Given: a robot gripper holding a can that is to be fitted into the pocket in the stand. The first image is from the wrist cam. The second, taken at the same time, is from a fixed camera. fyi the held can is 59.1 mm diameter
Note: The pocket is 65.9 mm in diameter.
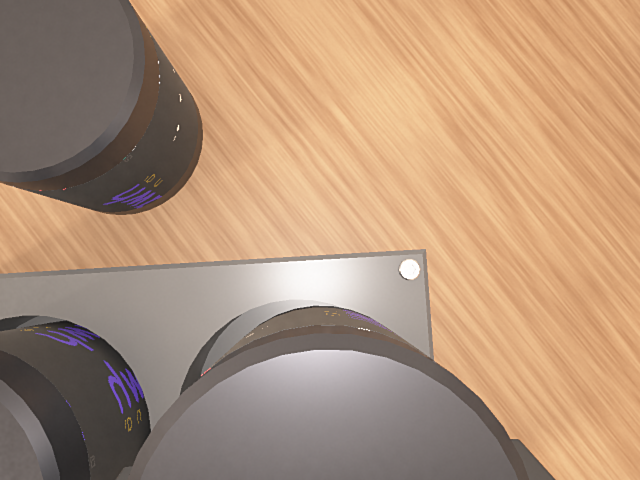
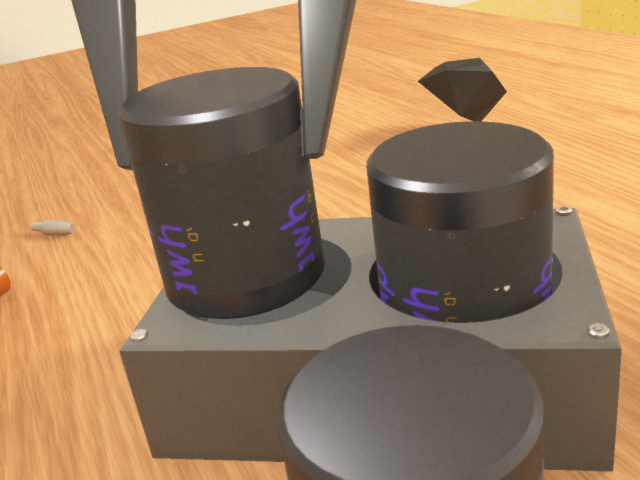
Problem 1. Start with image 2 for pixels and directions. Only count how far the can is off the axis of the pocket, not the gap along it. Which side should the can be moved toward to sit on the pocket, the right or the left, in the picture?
right

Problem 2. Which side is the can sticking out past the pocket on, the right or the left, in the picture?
left
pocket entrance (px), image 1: [298, 421]
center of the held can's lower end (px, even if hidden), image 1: [320, 414]
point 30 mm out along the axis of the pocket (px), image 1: [294, 461]
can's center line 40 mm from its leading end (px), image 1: [324, 470]
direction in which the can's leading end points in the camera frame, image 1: [-0.02, 0.07, 1.00]
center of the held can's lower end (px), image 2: [246, 277]
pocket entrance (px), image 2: [263, 275]
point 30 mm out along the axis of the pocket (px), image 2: [249, 201]
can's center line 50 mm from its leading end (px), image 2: [220, 150]
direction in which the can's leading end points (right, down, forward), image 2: [0.13, 0.89, 0.45]
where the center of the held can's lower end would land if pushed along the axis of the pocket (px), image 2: [246, 277]
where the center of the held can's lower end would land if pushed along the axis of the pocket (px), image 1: [320, 414]
